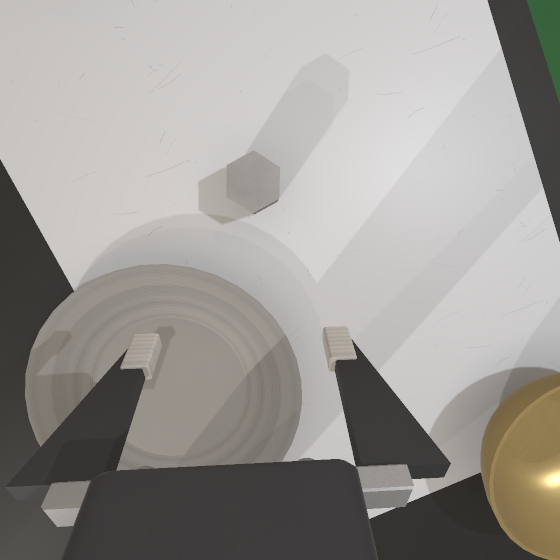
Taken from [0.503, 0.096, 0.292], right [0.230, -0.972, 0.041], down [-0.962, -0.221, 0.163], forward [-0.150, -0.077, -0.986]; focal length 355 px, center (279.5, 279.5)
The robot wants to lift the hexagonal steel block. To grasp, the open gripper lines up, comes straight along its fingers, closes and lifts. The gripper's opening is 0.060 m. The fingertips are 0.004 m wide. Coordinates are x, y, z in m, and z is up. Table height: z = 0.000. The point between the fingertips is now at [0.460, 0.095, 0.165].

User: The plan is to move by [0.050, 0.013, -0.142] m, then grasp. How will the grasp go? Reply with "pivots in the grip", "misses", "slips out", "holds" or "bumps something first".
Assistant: slips out
